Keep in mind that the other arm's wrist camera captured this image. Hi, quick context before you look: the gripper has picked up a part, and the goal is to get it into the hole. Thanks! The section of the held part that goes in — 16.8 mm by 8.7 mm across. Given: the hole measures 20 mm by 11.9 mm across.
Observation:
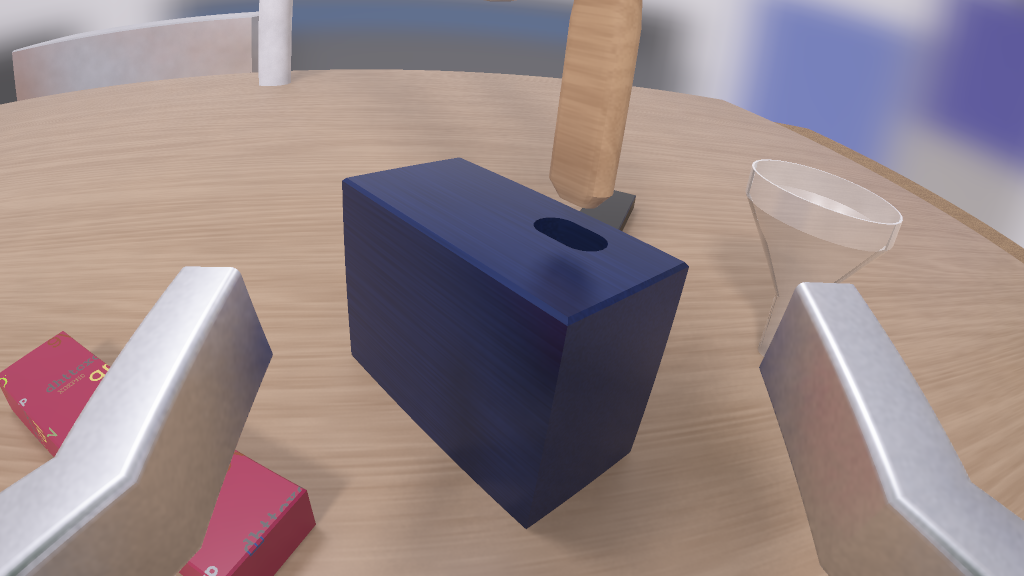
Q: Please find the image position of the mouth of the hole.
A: [570, 233]
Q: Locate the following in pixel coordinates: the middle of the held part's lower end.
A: [577, 200]
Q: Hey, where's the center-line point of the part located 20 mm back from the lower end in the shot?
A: [591, 116]
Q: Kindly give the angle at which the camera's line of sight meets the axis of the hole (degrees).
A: 67
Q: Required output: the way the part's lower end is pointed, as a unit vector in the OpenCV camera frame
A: [-0.10, 0.86, 0.50]
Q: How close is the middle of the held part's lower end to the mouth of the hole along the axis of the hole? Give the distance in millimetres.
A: 8.5 mm
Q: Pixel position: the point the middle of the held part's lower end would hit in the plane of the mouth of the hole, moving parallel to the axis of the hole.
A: [572, 233]
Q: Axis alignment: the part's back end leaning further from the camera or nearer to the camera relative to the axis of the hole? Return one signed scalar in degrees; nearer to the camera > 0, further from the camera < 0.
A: 0
